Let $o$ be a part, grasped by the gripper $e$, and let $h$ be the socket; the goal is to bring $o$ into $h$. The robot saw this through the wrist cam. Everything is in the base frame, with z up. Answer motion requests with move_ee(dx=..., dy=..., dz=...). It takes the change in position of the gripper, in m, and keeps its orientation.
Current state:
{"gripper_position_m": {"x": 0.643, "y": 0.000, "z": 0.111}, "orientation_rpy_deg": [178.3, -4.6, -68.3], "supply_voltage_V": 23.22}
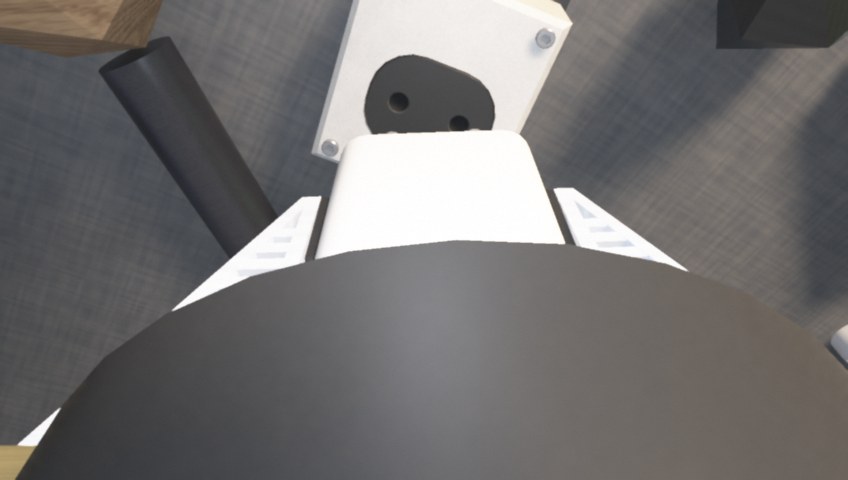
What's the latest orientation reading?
[178.3, -4.6, -68.3]
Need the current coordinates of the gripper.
{"x": 0.643, "y": 0.000, "z": 0.111}
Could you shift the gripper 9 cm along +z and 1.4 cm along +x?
move_ee(dx=0.014, dy=0.000, dz=0.090)
